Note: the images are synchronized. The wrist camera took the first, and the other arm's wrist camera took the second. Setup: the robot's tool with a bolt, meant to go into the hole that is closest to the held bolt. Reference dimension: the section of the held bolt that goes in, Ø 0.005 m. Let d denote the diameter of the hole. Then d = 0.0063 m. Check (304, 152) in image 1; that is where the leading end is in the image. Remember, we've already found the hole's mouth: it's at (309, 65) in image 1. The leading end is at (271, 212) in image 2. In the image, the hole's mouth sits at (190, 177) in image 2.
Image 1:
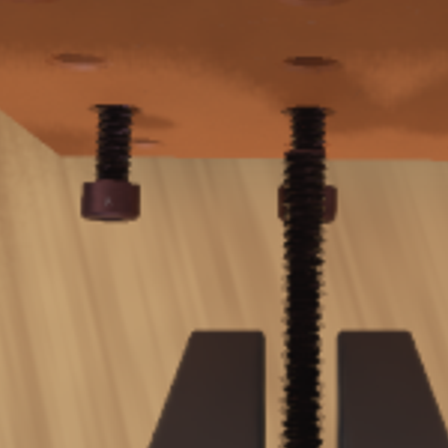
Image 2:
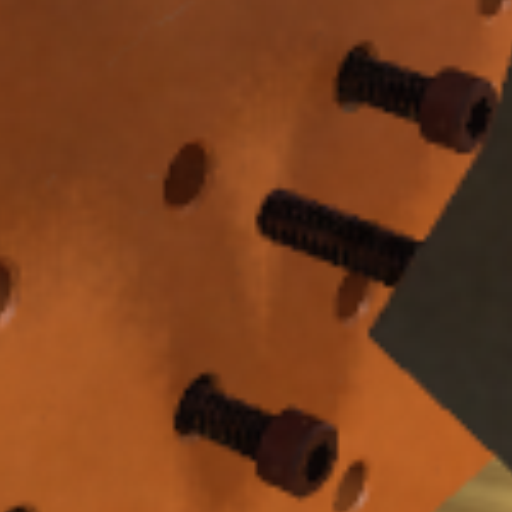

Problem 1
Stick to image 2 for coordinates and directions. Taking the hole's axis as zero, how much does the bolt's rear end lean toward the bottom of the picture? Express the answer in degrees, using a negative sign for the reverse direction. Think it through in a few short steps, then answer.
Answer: Leading end at (271, 212)
10 mm back along its center line: (361, 246)
If it were straight, that would be at (361, 247)
The difference has a component of 0.3 px toward the top of the picture
At about 11.39 px/mm, that's 0.3 / 11.39 = 0.0 mm
Its rear end leans asin(0.0 / 10) = 0° that way
Answer: 0
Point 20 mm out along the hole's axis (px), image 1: (308, 245)
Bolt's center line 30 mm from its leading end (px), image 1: (301, 441)
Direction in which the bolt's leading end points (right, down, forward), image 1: [0.01, -0.96, 0.27]
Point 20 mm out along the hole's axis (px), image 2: (365, 244)
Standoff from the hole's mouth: 9.9 mm
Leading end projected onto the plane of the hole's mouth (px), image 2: (187, 180)
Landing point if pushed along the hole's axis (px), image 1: (305, 65)
